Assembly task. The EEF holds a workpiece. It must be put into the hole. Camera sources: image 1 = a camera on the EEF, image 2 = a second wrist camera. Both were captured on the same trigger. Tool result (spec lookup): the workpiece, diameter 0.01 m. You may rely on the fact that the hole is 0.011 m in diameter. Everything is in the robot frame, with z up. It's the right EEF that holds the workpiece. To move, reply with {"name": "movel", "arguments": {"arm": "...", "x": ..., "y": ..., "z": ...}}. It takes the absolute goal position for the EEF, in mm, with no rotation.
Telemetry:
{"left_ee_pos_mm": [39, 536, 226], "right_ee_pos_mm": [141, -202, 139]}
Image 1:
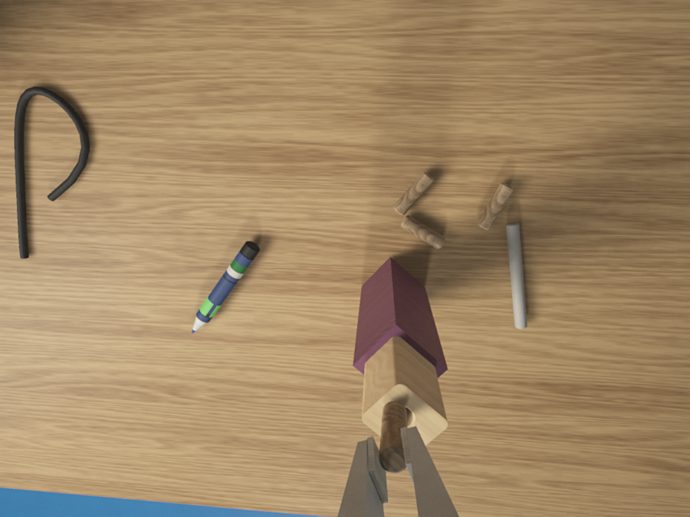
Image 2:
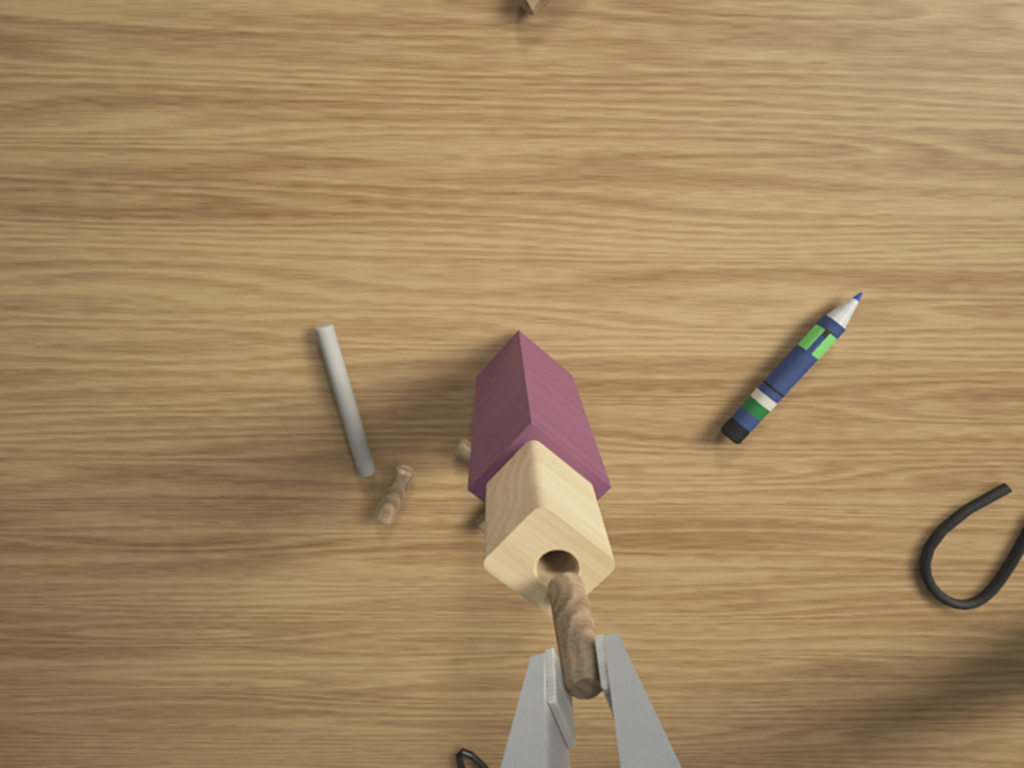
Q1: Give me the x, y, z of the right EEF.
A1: [141, -202, 139]

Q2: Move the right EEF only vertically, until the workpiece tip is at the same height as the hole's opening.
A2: {"name": "movel", "arguments": {"arm": "right", "x": 141, "y": -202, "z": 138}}
